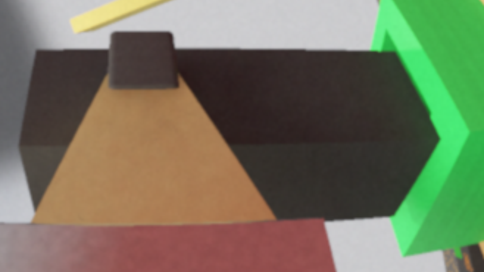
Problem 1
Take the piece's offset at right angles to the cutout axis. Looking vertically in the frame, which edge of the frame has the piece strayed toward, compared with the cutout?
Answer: The bottom edge
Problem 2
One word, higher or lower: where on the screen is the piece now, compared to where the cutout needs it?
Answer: lower
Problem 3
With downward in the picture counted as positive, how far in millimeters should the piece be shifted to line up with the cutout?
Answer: -5 mm
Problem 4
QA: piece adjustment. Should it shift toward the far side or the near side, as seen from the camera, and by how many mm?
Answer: Far side, 4 mm
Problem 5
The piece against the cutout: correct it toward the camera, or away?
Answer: away
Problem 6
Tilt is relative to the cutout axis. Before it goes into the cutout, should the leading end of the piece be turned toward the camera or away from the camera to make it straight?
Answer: toward
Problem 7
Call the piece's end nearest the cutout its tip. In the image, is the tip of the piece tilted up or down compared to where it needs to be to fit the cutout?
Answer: down
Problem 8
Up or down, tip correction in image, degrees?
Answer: Up 4.1°
